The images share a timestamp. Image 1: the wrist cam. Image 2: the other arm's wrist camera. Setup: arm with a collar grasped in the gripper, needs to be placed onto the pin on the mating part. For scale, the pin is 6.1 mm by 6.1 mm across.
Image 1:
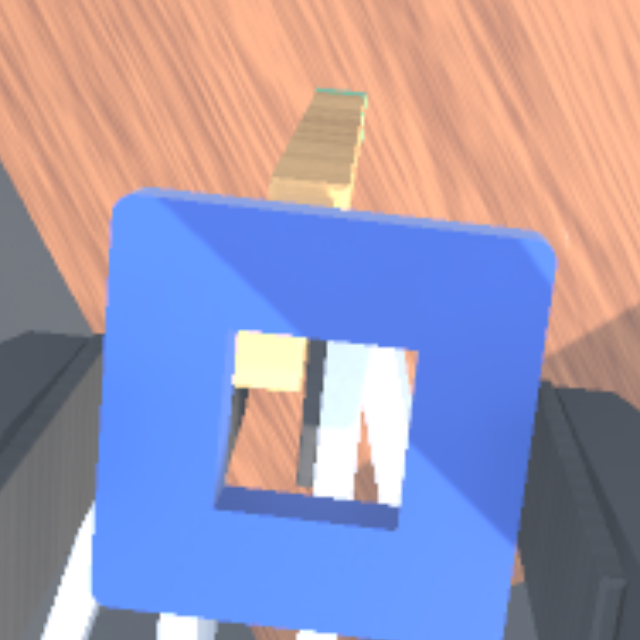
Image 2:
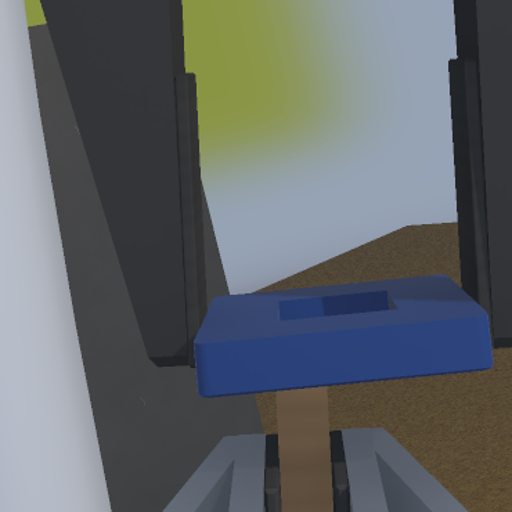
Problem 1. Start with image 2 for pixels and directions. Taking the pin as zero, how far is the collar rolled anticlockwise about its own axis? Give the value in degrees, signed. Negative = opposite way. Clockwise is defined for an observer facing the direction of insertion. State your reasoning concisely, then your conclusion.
Across its leading end, its midline runs from x=208, y=365 to x=470, y=339
Matched to the pin, that would run from x=208, y=365 to x=470, y=339
So it's rolled about 0°
Answer: 0
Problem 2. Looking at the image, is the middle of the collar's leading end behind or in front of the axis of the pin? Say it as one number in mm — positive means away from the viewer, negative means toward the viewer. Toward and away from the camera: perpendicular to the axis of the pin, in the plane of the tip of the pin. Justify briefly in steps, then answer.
Image 2: leading end at x=339, y=352, pin at x=299, y=361
Image 1: leading end at x=320, y=411, pin at x=264, y=353
Let g be the gap along the axis, d the offset away from image 2's camera, and s the offset to the right in image 2
s ≈ 4.8 mm
In image 2 it looks 0.7 mm out along the axis: 0.96 g + 0.28 d - 0.01 s = 0.7
In image 1 it looks 3.0 mm out along the axis: 0.31 g - 0.93 d - 0.18 s = 3.0
Solving: g = 1.8 mm, d = -3.5 mm
Answer: -3.5
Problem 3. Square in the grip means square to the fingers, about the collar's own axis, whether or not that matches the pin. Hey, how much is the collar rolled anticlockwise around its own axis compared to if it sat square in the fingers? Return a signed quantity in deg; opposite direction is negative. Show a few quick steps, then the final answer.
Across its leading end, its midline runs from x=208, y=365 to x=470, y=339
Square in the fingers, that would run from x=208, y=365 to x=470, y=339
So it's rolled about 0°
Answer: 0
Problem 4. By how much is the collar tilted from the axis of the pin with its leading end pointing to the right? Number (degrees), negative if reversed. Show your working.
Leading end at x=339, y=352
10 mm back along its center line: x=331, y=267
If it were straight, that would be at x=335, y=268
The difference has a component of 3.6 px to the left
At about 8.36 px/mm, that's 3.6 / 8.36 = 0.4 mm
Its tail end leans asin(0.4 / 10) = 2° that way, so its leading end points to the right
Answer: 2
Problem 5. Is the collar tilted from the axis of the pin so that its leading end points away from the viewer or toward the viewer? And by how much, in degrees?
4° toward
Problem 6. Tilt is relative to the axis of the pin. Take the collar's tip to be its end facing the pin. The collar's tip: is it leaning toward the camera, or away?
toward
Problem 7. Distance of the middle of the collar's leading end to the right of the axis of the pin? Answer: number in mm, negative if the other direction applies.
4.8
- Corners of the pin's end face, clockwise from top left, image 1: x=233, y=318, x=300, y=325, x=294, y=387, x=229, y=380
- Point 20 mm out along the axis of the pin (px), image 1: x=234, y=447
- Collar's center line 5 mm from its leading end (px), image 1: x=314, y=429
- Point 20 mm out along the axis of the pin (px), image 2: x=291, y=197
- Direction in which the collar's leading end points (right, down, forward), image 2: [0.10, 0.99, -0.11]
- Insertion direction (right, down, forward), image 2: [0.05, 1.00, -0.04]
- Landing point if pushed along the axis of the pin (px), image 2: x=340, y=368
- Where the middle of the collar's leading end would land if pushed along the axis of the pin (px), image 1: x=321, y=403
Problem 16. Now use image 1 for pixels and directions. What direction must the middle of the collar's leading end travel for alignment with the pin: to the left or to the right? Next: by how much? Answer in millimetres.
5.2 mm left
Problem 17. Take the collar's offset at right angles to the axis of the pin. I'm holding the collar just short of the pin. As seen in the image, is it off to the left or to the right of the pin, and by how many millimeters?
To the right, 5.2 mm
